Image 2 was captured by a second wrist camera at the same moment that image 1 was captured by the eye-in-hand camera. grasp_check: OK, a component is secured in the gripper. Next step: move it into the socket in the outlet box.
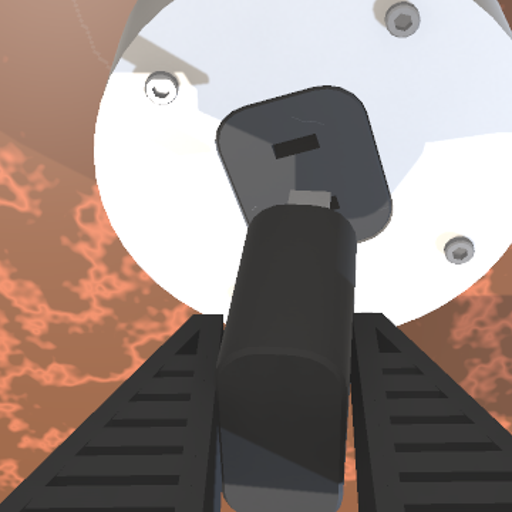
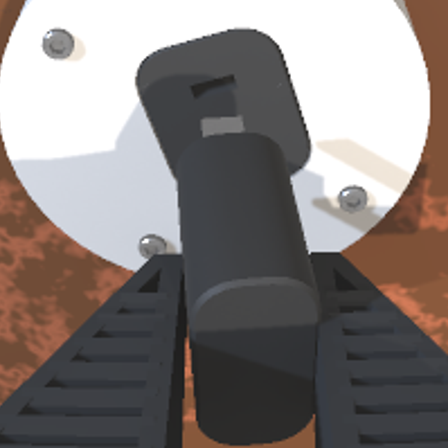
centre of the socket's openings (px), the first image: (306, 177)
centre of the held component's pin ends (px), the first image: (310, 227)
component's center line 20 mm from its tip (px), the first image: (299, 305)
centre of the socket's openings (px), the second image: (225, 117)
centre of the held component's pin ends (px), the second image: (222, 153)
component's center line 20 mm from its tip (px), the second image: (234, 232)
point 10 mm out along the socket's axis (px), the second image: (224, 149)
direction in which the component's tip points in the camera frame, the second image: [-0.11, -0.61, 0.79]
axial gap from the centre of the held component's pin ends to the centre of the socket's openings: 13 mm
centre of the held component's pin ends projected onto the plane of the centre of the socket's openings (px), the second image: (223, 111)
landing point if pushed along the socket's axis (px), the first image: (308, 183)
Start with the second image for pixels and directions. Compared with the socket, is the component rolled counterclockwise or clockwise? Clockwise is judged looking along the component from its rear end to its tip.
clockwise
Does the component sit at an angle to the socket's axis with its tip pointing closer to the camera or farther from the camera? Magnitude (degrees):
1° closer
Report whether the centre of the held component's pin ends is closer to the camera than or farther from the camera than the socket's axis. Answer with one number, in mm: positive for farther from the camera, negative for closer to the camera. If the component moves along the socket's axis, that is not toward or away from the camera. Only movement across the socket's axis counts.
-1
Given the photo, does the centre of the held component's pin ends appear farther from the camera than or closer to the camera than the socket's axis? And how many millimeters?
1 mm closer
